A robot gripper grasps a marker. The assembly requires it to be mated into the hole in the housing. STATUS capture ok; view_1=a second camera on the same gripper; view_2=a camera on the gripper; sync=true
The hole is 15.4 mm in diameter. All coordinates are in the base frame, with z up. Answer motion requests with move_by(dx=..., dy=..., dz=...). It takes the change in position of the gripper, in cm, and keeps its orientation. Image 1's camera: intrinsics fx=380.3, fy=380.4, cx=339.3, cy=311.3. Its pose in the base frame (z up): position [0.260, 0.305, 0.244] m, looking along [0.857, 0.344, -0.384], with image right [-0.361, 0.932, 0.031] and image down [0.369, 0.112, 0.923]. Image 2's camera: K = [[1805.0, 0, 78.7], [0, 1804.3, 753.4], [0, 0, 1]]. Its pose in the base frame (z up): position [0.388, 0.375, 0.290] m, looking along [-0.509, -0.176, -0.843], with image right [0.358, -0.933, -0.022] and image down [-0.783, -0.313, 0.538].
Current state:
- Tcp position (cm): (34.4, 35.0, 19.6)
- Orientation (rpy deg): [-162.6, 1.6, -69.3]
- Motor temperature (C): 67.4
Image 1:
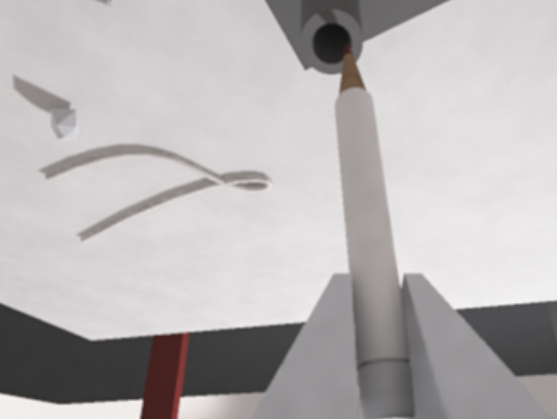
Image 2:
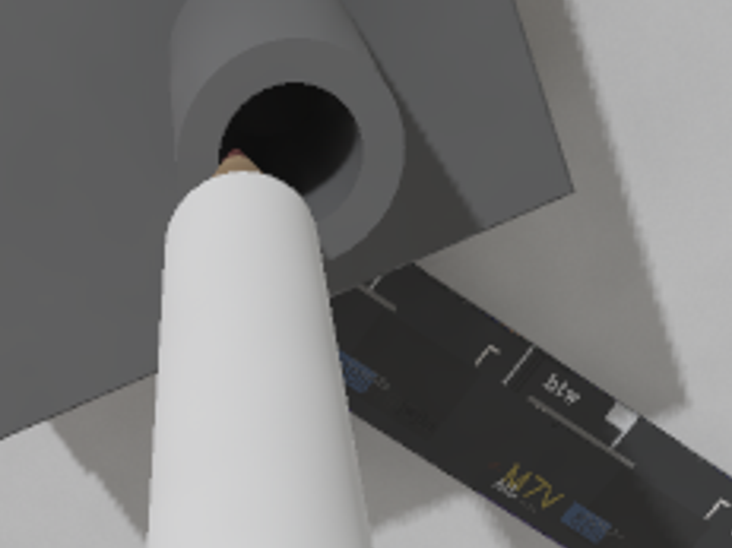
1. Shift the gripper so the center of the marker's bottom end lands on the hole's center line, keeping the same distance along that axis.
move_by(dx=0.2, dy=-0.5, dz=0.0)
